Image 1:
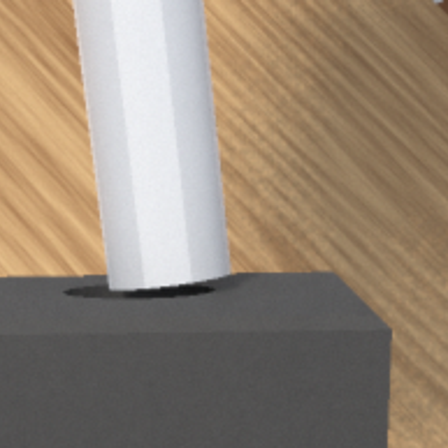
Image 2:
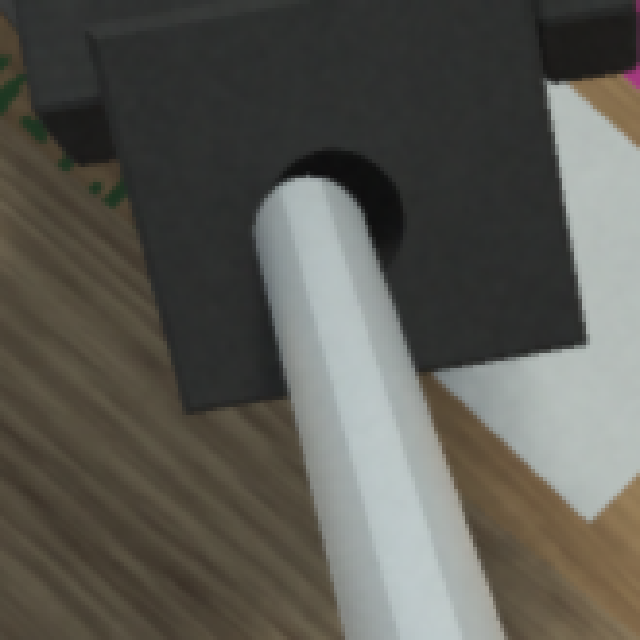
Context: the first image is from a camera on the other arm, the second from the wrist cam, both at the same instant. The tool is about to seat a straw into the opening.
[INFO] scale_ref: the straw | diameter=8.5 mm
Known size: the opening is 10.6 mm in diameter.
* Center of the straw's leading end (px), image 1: [170, 280]
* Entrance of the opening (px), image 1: [139, 290]
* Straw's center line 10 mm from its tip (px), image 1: [152, 129]
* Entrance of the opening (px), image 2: [336, 219]
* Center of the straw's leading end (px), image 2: [310, 234]
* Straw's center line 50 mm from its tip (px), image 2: [380, 483]
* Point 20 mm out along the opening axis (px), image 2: [332, 308]
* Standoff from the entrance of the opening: 0.6 mm
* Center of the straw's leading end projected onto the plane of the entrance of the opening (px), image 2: [310, 231]
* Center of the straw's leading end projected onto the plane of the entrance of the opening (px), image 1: [170, 289]
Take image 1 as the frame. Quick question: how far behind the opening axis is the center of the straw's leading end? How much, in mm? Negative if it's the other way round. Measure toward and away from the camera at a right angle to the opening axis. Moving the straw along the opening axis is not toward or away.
0.5
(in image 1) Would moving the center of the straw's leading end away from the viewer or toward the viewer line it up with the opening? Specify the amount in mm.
Toward, 0.5 mm
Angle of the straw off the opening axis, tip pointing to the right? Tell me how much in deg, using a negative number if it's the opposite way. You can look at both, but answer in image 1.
6.3
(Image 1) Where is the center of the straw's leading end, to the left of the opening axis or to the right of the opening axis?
Right
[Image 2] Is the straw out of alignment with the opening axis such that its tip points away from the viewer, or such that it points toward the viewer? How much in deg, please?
Away, 1.0°
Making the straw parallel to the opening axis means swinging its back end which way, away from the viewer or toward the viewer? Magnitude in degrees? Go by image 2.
Away, 1.0°
